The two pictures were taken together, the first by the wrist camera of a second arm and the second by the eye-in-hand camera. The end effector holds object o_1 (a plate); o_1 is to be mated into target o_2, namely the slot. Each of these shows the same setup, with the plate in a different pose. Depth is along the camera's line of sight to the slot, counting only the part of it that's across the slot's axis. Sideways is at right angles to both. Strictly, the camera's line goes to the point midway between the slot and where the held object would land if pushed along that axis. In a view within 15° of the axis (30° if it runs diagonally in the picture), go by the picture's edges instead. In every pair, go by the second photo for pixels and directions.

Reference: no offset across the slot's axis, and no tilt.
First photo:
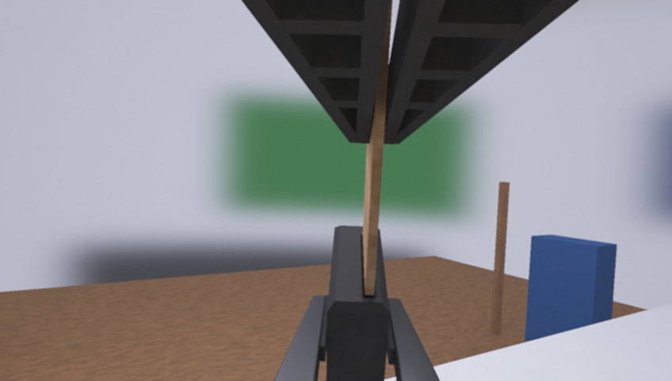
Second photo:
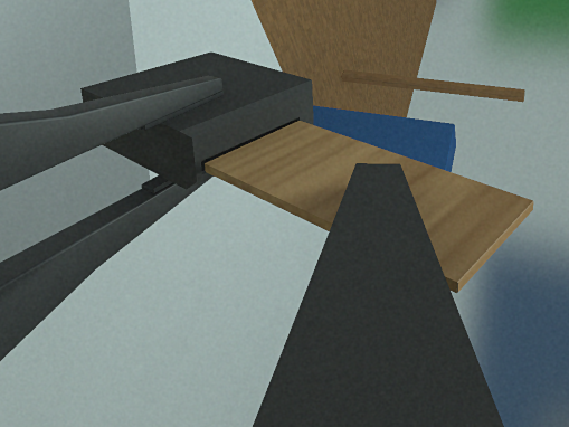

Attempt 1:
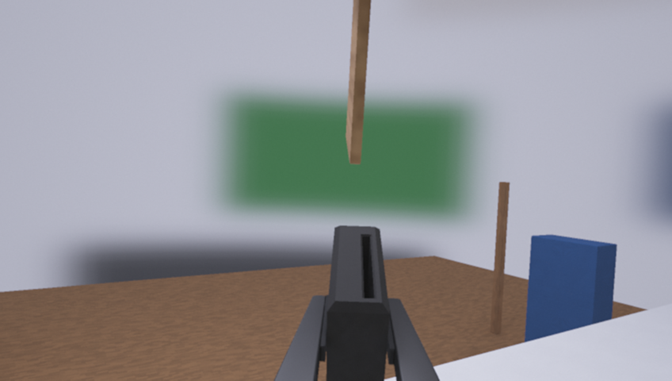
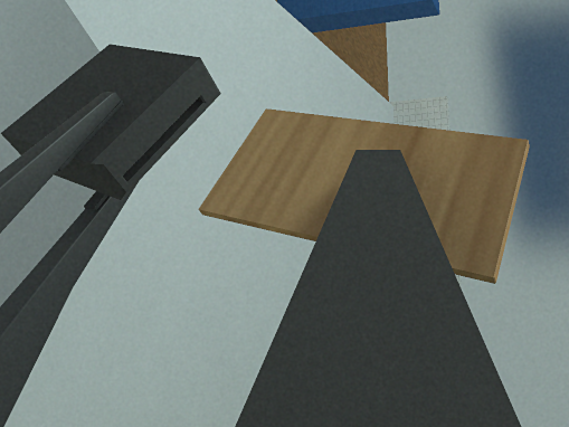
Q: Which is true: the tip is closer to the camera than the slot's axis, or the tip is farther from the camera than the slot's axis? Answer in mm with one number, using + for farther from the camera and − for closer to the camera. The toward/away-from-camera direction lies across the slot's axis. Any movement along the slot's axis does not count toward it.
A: -7.8
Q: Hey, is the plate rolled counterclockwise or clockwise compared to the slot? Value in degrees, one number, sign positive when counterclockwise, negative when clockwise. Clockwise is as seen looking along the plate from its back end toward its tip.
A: 2
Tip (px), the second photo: [235, 158]

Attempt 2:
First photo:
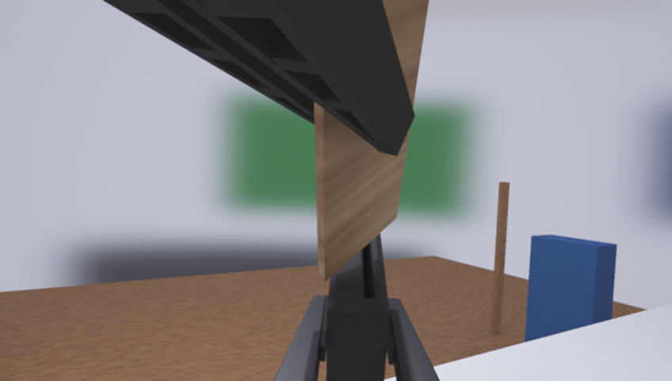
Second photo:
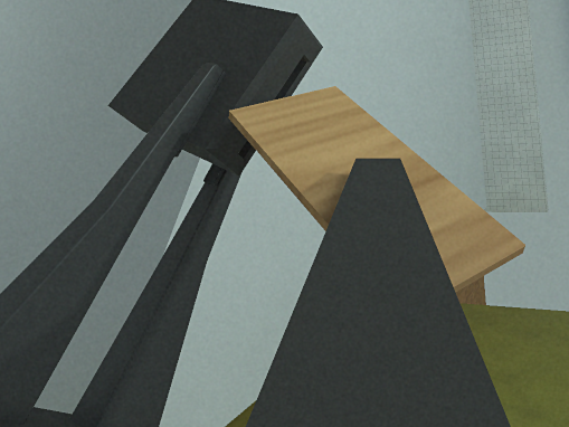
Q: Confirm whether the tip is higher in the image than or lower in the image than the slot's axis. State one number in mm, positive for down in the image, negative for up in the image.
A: -2.5
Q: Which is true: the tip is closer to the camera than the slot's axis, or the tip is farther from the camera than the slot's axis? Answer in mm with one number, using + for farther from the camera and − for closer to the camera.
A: -1.9
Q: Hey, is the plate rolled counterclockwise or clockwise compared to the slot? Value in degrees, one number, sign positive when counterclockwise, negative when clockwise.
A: -39
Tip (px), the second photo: [284, 100]
